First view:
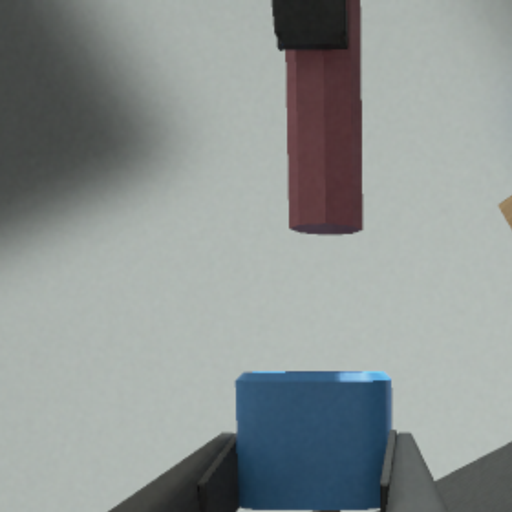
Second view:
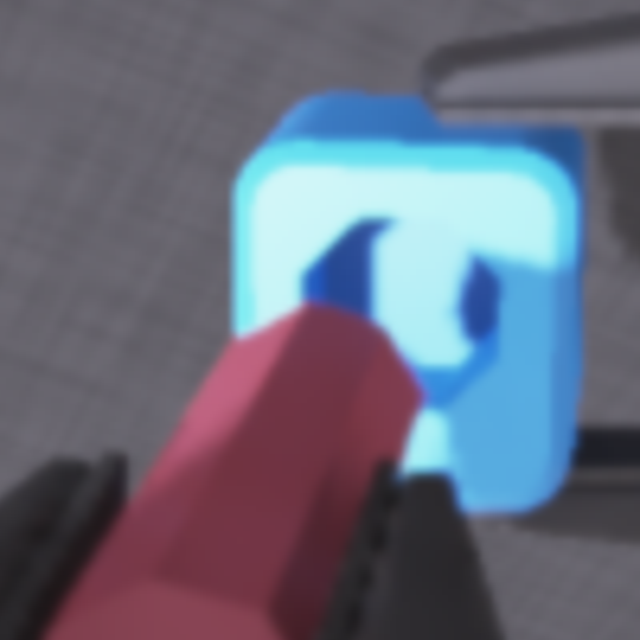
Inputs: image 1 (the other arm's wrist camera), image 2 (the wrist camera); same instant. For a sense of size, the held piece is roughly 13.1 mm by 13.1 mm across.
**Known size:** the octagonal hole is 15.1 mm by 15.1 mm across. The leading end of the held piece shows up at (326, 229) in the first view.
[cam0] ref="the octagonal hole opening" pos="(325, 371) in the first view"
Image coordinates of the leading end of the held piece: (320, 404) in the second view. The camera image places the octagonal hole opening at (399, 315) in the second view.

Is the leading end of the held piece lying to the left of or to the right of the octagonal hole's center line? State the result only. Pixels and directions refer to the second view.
Left
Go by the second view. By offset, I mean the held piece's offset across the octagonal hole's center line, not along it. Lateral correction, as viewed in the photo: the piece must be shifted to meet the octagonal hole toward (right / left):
Right
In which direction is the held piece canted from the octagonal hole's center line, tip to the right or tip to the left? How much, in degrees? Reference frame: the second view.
0°
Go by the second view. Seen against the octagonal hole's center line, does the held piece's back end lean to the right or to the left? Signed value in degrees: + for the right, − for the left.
0
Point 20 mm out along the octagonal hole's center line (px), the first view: (323, 266)
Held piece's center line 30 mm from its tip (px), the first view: (323, 67)
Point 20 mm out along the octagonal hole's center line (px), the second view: (372, 381)
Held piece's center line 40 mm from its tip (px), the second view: (229, 598)
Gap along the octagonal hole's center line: 27 mm
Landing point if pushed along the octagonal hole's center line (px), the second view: (364, 310)
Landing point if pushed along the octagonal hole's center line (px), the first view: (328, 371)
